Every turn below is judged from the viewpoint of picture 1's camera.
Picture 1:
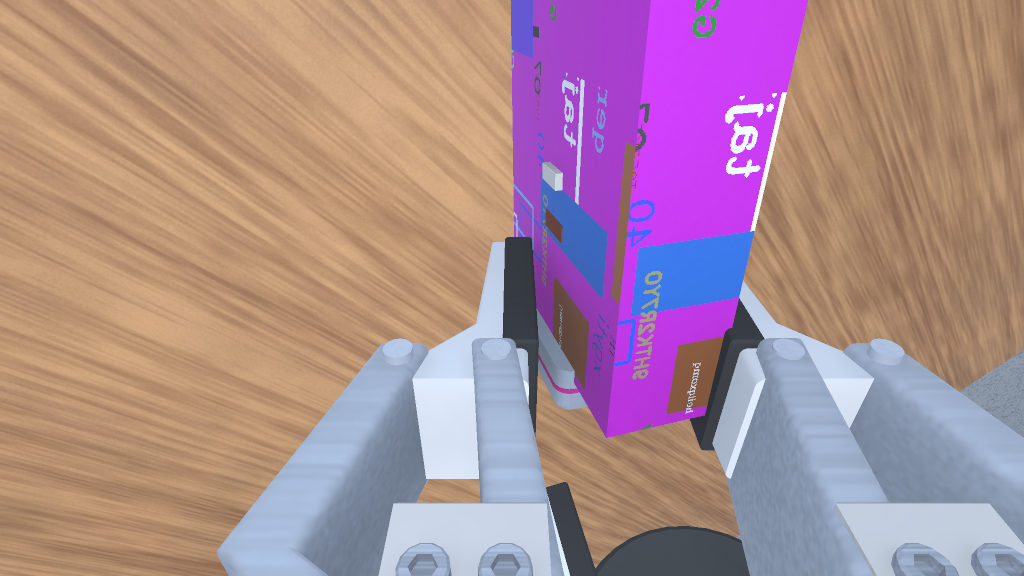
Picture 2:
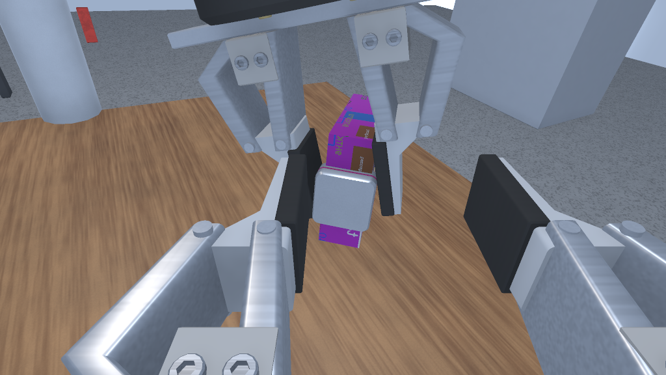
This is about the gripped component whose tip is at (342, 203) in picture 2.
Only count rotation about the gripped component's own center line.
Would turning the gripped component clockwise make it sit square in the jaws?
Yes
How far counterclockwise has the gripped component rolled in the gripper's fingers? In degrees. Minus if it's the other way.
16
